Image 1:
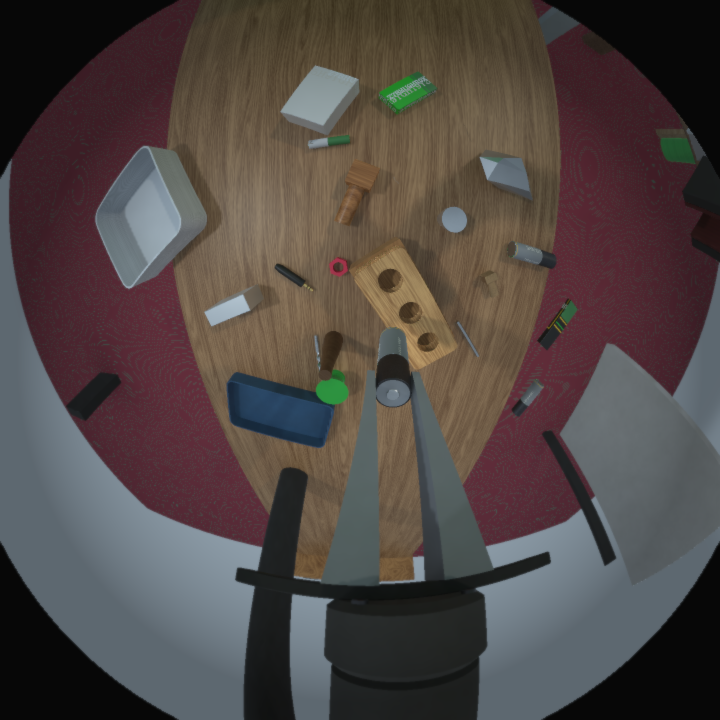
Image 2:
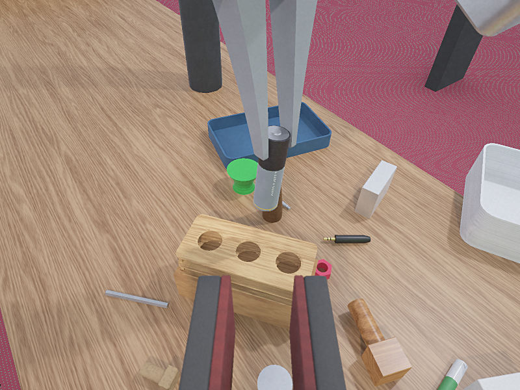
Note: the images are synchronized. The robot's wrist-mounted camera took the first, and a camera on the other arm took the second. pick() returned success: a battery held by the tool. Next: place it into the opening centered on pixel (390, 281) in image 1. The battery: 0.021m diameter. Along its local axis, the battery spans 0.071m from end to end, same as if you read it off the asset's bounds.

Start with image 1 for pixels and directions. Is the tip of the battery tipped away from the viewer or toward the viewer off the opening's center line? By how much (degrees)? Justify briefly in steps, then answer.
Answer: If it were straight, the battery would be seen about 27° from end-on
It's seen about 26° from end-on
Its tail end leans 27 - 26 = 1° toward the viewer, so its tip points away from the viewer
Answer: away, 1 degree
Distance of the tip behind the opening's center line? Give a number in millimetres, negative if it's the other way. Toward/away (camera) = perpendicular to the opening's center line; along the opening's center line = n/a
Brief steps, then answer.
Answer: Image 1: tip at [392, 338], opening at [390, 281]
Image 2: tip at [265, 202], opening at [288, 261]
Let g be the gap along the axis, d the offset away from image 1's camera, and s the offset to the right in image 1
s ≈ -11.6 mm
In image 1 it looks 42.8 mm out along the axis: 0.25 g + 0.96 d + 0.1 s = 42.8
In image 2 it looks 45.5 mm out along the axis: 0.56 g + 0.33 d - 0.76 s = 45.5
Solving: g = 45.5 mm, d = 33.9 mm
Answer: 33.9
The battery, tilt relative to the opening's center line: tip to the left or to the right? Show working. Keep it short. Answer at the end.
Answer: Tip at [392, 338]
50 mm back along its center line: [393, 373]
If it were straight, that would be at [400, 374]
The difference has a component of 6.9 px to the left
At about 1.6 px/mm, that's 6.9 / 1.6 = 4.3 mm
Its tail end leans asin(4.3 / 50) = 5° that way, so its tip points to the right
Answer: right
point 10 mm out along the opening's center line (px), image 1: [391, 283]
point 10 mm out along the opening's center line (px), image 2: [289, 255]
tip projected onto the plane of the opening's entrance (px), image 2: [263, 235]
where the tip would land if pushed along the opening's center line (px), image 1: [388, 317]
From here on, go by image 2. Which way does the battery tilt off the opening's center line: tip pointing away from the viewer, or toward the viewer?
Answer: toward
